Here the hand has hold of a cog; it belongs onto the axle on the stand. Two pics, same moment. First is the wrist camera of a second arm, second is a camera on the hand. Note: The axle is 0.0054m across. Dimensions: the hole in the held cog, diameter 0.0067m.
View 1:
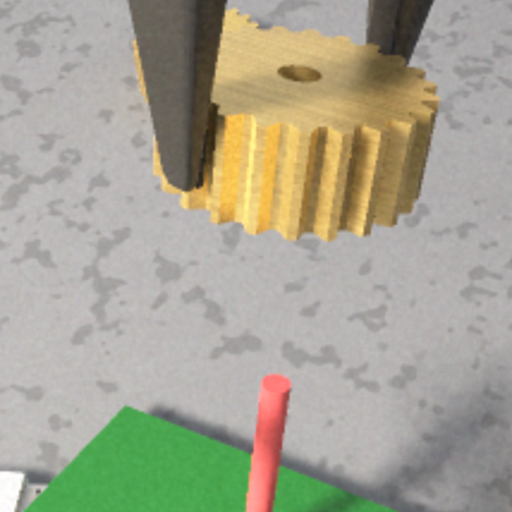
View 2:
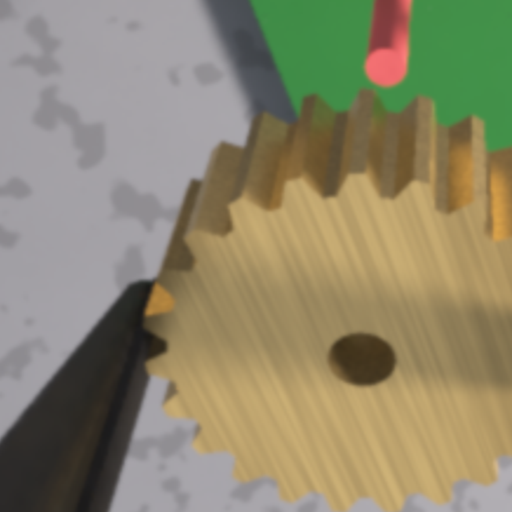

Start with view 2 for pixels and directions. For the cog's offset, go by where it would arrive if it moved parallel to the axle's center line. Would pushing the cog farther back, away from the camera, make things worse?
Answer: Yes
